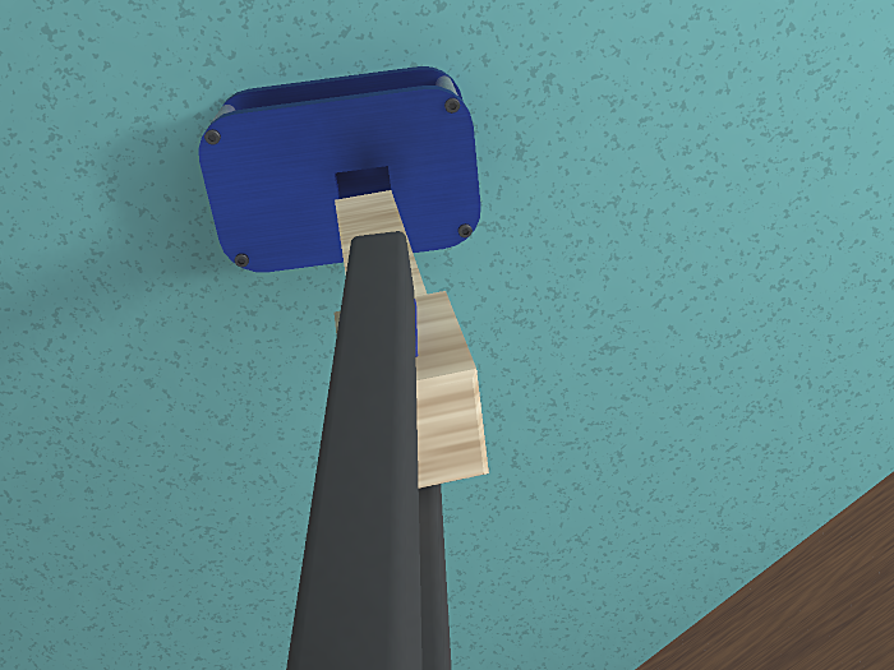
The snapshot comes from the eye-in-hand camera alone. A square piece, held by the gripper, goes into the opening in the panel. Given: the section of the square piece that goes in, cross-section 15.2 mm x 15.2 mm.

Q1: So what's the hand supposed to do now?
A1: Swing the square piece's tail end 5 deg left, pivoting on its tip. Move the square piece 0.7 mm left. Then push it straight in.
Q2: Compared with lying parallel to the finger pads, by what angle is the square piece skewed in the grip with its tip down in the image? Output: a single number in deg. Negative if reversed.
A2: 1
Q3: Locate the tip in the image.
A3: (367, 220)
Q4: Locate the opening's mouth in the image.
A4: (364, 194)
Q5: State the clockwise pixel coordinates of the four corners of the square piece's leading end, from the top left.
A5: (334, 200), (391, 190), (398, 240), (344, 250)
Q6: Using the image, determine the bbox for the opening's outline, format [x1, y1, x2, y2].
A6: [334, 165, 394, 221]
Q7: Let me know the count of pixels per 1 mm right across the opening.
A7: 3.4
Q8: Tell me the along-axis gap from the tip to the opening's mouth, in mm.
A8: 19.4 mm
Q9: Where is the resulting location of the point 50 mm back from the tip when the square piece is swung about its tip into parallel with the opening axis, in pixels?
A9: (367, 318)
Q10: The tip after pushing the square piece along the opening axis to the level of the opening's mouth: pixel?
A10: (367, 194)
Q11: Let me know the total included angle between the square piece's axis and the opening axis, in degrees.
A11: 5 deg
